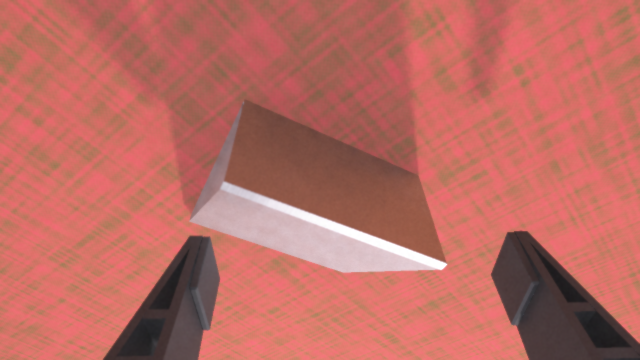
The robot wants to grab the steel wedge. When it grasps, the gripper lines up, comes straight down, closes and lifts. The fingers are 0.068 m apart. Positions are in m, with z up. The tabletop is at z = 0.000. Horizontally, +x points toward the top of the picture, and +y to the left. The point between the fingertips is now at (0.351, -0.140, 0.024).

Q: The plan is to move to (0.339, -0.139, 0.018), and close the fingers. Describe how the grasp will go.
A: It slips out of the fingers as they lift.

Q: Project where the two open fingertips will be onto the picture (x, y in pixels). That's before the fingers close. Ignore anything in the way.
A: (224, 270) and (474, 266)

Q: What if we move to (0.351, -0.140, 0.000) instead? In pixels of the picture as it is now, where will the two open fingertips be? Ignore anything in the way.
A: (233, 192) and (472, 189)
